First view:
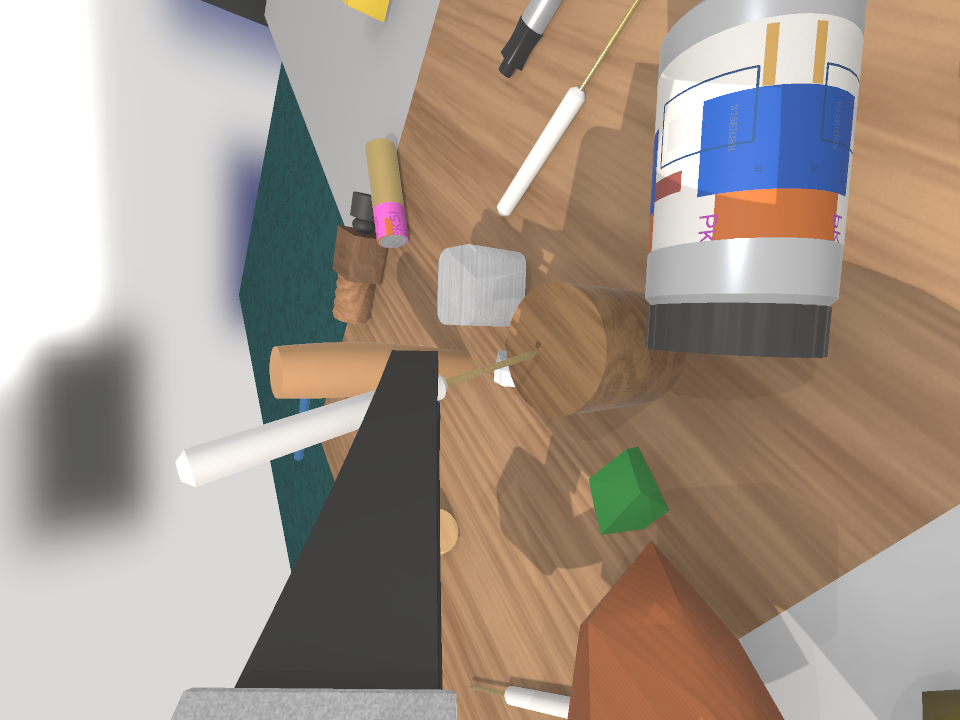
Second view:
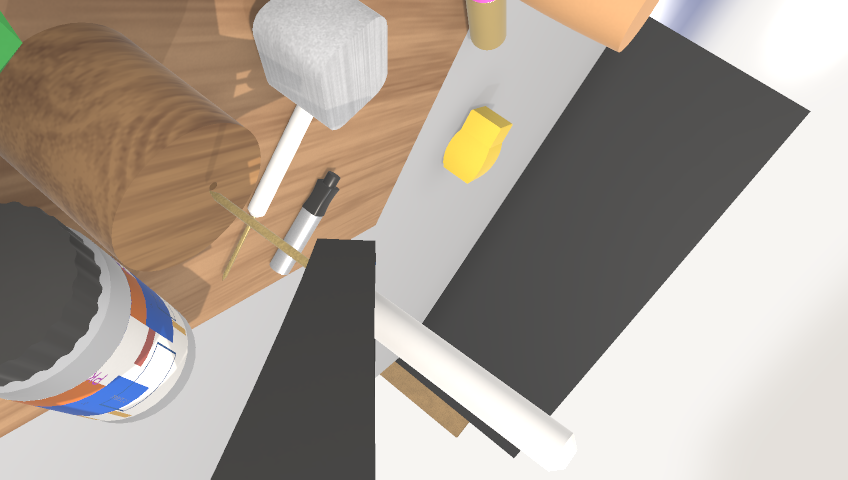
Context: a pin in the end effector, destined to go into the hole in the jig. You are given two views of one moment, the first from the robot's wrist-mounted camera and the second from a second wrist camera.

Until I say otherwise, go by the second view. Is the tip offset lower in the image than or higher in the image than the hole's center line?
Lower

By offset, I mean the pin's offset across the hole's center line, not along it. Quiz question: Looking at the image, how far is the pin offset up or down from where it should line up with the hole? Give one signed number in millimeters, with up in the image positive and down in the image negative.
-1 mm

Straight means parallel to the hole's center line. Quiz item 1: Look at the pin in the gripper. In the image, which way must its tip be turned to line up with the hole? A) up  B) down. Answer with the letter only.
A

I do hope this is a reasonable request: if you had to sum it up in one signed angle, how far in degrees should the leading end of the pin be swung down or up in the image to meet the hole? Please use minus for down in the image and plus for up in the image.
+2°

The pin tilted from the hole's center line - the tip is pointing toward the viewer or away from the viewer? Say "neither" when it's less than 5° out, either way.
Away

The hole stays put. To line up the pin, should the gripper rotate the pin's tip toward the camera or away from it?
Rotate the tip 12° toward the camera.

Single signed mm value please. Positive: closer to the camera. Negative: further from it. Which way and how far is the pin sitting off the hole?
3
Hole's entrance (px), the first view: (538, 345)
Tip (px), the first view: (538, 352)
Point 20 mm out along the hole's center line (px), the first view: (491, 345)
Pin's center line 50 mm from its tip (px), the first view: (403, 396)
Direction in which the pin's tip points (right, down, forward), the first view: [0.77, -0.24, 0.59]
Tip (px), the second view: (209, 191)
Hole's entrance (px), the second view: (213, 186)
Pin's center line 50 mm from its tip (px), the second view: (359, 302)
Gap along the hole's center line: 2 mm
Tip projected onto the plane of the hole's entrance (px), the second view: (204, 187)
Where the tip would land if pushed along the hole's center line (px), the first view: (542, 352)
